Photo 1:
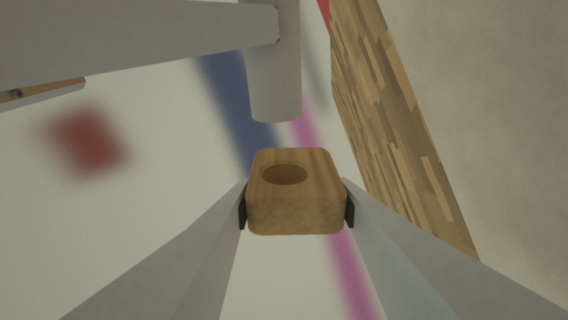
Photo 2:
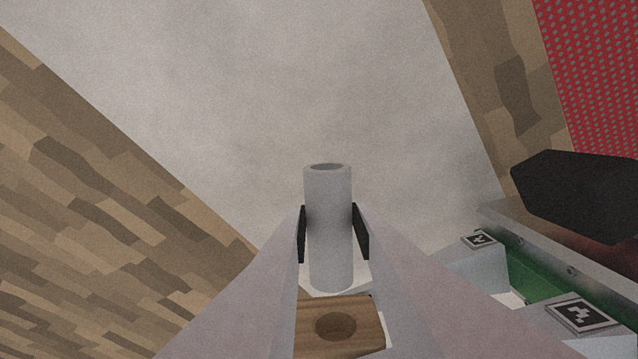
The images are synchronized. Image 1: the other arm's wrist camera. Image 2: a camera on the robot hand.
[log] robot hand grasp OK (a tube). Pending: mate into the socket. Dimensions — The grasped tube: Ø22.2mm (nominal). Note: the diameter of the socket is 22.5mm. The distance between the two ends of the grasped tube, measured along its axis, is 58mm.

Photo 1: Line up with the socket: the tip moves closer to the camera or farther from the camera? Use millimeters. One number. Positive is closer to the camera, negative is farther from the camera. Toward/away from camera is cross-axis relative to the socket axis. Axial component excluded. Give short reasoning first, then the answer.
Photo 1: tip at [277, 114], socket at [284, 171]
Photo 2: tip at [331, 279], socket at [335, 323]
Let g be the gap along the axis, d the offset away from photo 1's camera, and s the offset to the right in photo 1
s ≈ -2.9 mm
In photo 1 it looks 25.0 mm out along the axis: 0.88 g + 0.47 d + 0.01 s = 25.0
In photo 2 it looks -0.2 mm across the axis (right is positive): -1.0 d - 0.02 s = -0.2
Solving: g = 28.3 mm, d = 0.3 mm
So: 0.3
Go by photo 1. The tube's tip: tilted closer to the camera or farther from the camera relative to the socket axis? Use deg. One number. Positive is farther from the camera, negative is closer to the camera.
2
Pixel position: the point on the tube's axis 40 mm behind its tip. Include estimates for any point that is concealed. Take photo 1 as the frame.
[269, 8]
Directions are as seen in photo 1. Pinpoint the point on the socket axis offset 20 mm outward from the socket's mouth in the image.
[284, 132]
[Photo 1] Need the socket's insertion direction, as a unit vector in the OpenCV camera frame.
[0.02, 0.90, 0.43]
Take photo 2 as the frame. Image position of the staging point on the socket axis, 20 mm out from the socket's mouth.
[332, 290]
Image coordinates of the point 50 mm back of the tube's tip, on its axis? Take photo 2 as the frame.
[327, 184]
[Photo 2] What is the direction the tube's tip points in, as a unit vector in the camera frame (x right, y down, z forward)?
[0.05, 0.97, 0.25]
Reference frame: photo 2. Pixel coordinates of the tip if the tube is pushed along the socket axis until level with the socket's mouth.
[335, 327]
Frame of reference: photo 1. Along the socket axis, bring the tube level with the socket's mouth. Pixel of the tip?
[278, 171]
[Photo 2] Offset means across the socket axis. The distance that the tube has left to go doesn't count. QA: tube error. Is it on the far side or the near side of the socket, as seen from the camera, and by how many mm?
Near side, 2.9 mm
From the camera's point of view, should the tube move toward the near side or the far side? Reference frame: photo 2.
Toward the far side.
